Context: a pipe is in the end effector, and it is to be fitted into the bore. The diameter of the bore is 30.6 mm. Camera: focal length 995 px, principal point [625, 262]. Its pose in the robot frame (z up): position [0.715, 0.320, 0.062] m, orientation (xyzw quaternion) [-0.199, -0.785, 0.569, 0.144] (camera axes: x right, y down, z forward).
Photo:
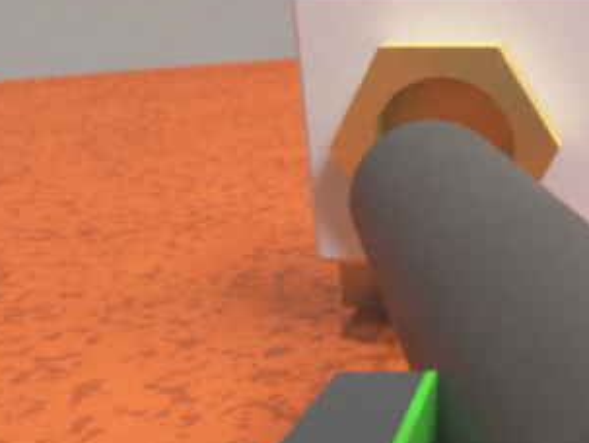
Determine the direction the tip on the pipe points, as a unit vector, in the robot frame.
[-0.14, -0.99, -0.01]

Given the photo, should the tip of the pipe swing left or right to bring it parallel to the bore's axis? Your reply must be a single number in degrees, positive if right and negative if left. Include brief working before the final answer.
Tip at [432, 199]
50 mm back along its center line: [492, 281]
If it were straight, that would be at [364, 291]
The difference has a component of 124.0 px right
At about 7.22 px/mm, that's 124.0 / 7.22 = 17.2 mm
Its tail end leans asin(17.2 / 50) = 20° that way, so its tip points left
Answer: 20

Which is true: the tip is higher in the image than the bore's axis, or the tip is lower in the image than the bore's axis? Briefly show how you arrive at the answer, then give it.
Tip at [432, 199], bore at [444, 148]
Gap along the axis ≈ 33.3 mm
Pushed straight in, it lands at [460, 161]
Its miss has a component of 13.1 px down in the image
Scale that way ≈ 4.56 px/mm
Offset = 13.1 / 4.56 = 2.9 mm
Answer: lower

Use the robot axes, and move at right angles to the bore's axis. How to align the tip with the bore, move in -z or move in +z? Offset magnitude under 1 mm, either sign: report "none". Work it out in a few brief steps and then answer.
Move right ≈ -3.4 mm, along [-0.88, 0.48, 0.00]
Move down in the image ≈ -2.9 mm, along [0.00, 0.00, -1.00]
z: -3.4 × 0.0 + -2.9 × -1.0 = 2.9 mm
Answer: +z

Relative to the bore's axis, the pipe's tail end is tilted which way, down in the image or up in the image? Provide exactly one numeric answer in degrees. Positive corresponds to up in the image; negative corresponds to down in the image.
0

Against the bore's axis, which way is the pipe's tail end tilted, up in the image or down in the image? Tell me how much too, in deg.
0°

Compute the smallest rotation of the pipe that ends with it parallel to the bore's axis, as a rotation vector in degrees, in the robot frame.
[0, 0, -20]

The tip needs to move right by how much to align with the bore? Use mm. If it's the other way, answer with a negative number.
-3.4

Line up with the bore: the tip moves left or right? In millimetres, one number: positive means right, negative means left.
-3.4

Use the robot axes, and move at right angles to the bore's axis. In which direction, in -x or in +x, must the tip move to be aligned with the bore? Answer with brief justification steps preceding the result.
Move right ≈ -3.4 mm, along [-0.88, 0.48, 0.00]
Move down in the image ≈ -2.9 mm, along [0.00, 0.00, -1.00]
x: -3.4 × -0.88 + -2.9 × 0.0 = 3.0 mm
Answer: +x
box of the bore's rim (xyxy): [373, 77, 514, 215]
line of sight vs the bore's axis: 15°
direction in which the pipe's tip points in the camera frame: [-0.34, -0.28, 0.90]
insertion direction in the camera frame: [0.00, -0.31, 0.95]
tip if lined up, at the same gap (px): [412, 184]
